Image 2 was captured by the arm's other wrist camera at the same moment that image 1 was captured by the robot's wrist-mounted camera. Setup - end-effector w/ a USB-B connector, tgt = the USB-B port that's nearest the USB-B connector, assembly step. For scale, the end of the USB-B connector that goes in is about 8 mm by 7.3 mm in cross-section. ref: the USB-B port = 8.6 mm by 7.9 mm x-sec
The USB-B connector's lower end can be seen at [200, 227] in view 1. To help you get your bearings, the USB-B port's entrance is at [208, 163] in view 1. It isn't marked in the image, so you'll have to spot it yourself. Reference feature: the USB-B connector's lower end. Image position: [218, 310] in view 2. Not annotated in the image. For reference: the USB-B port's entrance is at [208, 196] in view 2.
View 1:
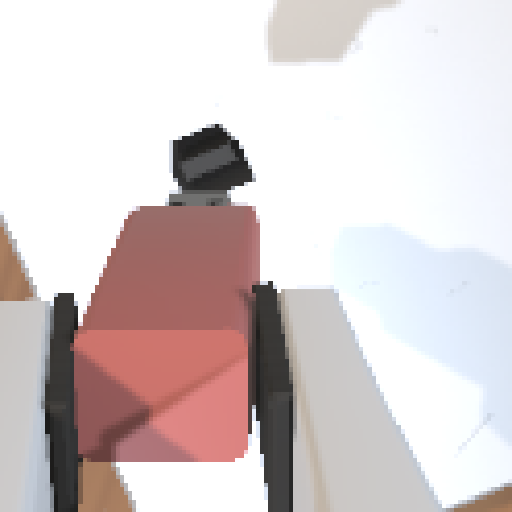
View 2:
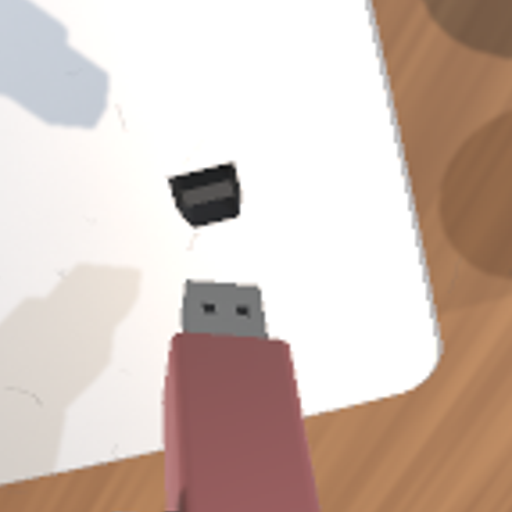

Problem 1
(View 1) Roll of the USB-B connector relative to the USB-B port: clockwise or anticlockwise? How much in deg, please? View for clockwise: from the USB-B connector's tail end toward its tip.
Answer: clockwise, 21°

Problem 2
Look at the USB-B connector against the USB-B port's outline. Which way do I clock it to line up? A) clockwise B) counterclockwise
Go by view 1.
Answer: B

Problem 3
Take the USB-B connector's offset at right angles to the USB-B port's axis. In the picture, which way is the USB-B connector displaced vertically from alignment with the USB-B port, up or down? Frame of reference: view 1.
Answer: Down

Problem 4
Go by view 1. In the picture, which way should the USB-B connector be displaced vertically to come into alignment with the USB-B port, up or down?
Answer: Up

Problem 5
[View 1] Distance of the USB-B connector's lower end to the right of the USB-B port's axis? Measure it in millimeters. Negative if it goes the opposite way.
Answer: 0.6

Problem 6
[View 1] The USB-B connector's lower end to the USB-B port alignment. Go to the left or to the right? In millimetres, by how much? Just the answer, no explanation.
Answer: left, 0.6 mm

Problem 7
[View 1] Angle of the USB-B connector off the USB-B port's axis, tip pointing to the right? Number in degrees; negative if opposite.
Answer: 0
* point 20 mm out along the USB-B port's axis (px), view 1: [199, 199]
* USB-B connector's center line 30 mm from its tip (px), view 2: [237, 486]
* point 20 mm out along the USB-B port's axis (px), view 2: [217, 277]
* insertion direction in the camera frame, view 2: [-0.02, -0.43, 0.90]
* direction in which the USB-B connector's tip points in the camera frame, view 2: [-0.02, -0.43, 0.90]
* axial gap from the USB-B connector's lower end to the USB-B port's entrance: 28.7 mm
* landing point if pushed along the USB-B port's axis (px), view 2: [204, 189]
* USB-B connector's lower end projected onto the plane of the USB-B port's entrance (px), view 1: [213, 170]

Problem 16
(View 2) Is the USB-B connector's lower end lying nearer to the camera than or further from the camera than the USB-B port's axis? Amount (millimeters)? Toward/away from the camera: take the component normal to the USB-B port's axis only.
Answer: nearer, 1.0 mm

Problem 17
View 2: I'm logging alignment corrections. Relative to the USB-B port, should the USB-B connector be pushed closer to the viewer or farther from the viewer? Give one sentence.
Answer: It should be pushed farther from the viewer.
